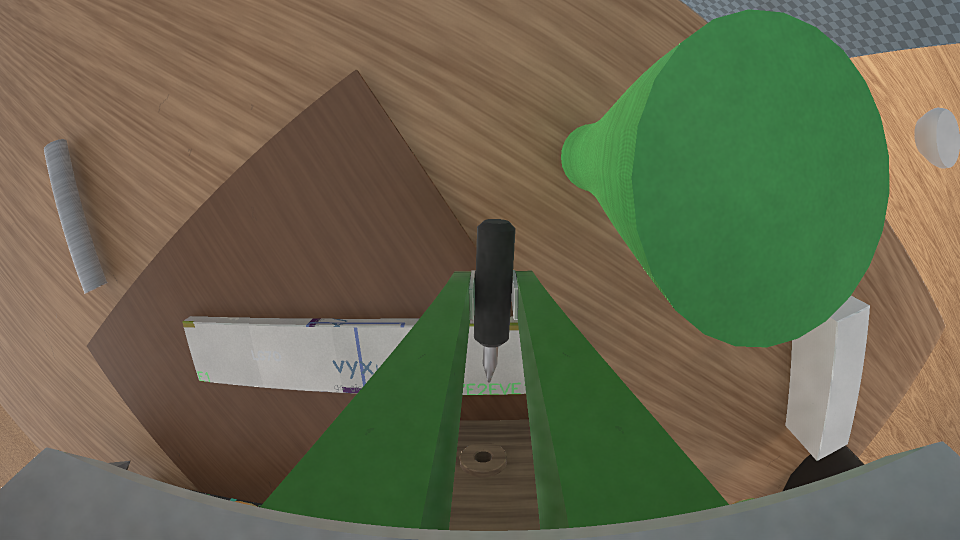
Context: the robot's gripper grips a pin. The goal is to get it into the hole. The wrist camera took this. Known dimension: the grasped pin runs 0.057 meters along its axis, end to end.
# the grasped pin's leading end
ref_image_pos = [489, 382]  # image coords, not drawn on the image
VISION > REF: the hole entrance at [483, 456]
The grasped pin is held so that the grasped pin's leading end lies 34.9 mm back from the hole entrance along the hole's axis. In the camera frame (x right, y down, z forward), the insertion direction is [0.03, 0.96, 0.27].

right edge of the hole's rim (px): [491, 455]
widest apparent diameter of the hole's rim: 18 px
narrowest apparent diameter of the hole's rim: 11 px
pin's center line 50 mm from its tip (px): [495, 242]
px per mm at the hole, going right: 2.6
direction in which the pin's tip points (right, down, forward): [-0.03, 0.95, 0.30]
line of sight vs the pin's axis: 58°
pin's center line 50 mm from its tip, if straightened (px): [484, 241]
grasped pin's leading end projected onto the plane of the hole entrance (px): [491, 456]
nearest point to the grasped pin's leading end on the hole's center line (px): [480, 381]
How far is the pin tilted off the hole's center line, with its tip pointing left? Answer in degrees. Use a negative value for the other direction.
+4
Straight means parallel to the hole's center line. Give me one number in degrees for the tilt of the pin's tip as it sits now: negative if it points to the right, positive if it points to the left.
+4°
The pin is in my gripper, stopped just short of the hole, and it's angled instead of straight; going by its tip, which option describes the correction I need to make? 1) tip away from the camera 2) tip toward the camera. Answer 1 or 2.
2
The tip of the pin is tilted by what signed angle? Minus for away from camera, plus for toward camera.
-2°
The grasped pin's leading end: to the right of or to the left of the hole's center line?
right
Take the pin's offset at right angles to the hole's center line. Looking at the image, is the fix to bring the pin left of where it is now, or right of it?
The fix is to bring it left.
